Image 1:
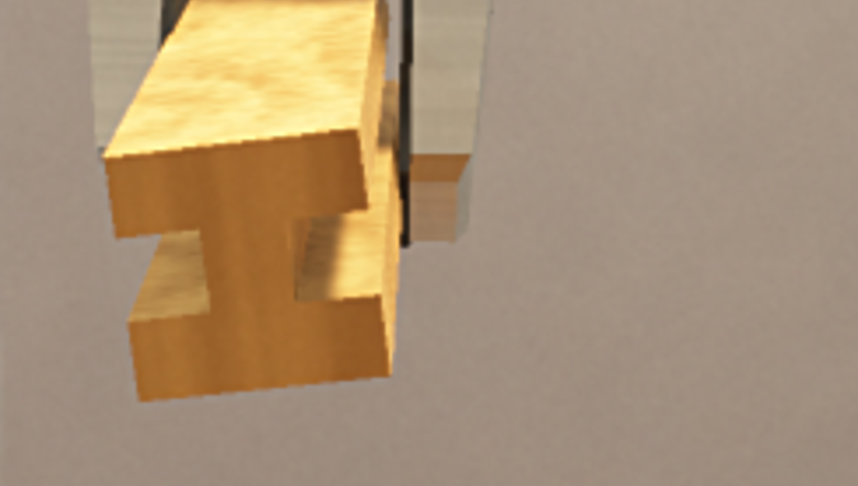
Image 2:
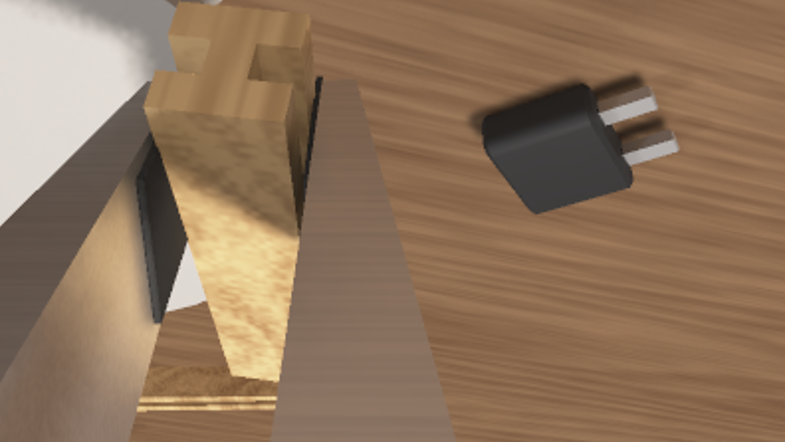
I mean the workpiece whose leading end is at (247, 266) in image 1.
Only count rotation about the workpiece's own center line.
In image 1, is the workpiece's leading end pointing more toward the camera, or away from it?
toward
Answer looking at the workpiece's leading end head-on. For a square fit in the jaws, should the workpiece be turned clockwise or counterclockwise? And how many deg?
clockwise, 8°
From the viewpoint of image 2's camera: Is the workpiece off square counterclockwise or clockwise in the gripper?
clockwise
